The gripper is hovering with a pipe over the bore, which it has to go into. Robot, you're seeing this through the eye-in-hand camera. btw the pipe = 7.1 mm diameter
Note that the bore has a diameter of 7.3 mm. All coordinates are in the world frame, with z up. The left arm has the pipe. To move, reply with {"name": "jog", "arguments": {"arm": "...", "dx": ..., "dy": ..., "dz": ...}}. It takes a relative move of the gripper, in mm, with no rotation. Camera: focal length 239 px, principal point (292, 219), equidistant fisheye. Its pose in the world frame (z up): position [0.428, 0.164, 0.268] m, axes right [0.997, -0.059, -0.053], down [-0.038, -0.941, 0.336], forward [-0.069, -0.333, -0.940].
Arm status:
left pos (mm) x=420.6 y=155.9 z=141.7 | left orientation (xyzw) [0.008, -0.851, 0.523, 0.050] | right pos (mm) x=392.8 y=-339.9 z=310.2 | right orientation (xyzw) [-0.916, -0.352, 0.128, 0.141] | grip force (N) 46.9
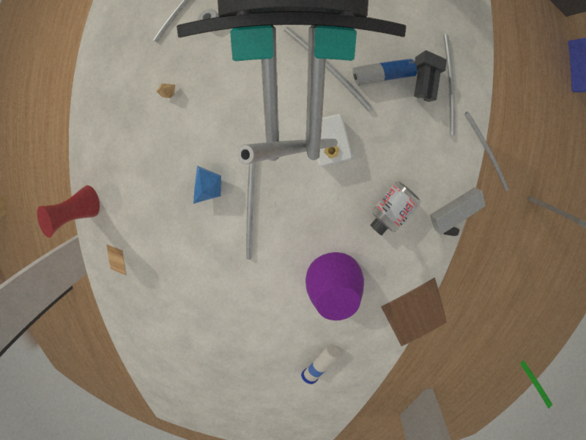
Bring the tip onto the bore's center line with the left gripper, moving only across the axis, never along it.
{"name": "jog", "arguments": {"arm": "left", "dx": 1.8, "dy": -9.0, "dz": 0.0}}
